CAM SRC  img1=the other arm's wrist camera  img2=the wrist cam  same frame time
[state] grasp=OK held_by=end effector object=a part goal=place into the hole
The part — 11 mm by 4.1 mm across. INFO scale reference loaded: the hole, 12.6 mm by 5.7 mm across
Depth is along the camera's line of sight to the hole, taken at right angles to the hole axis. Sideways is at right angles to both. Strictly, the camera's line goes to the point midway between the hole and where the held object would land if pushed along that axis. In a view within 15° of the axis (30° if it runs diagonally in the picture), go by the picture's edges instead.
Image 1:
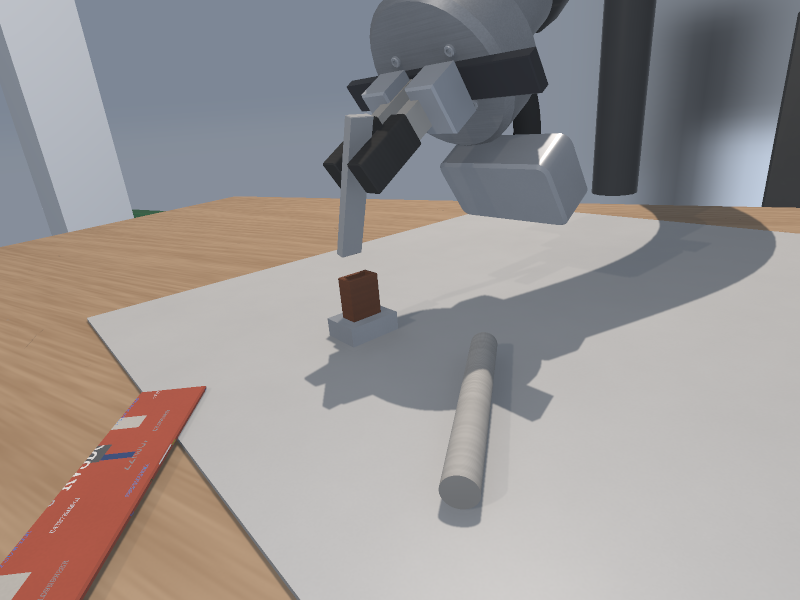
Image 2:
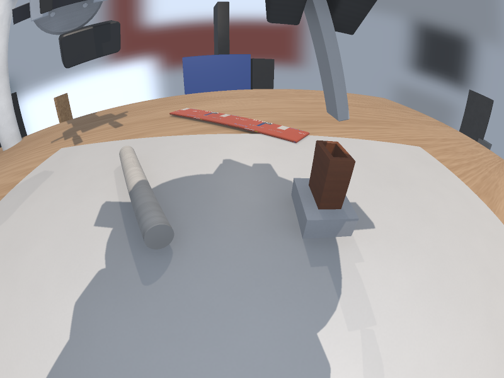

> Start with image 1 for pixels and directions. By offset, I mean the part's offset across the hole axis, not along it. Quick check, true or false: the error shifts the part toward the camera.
True
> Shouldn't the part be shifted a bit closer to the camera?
No
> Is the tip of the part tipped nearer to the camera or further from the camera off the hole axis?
Further
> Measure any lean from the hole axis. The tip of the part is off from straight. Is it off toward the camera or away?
away
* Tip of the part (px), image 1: (349, 253)
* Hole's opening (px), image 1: (357, 275)
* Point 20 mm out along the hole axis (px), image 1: (352, 234)
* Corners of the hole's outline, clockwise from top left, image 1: (343, 277), (364, 270), (371, 272), (350, 279)
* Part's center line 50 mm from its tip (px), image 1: (357, 145)
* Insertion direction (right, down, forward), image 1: [0.08, 0.93, 0.35]
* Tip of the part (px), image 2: (337, 116)
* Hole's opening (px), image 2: (334, 149)
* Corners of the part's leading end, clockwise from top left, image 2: (327, 113), (337, 111), (349, 119), (338, 122)
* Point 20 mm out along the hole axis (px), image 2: (344, 93)
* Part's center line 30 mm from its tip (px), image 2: (321, 29)
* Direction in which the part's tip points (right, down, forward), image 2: [0.29, 0.78, 0.55]
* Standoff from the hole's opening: 11.3 mm
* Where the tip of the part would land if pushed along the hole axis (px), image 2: (332, 145)
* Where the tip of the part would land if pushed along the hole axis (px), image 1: (352, 276)
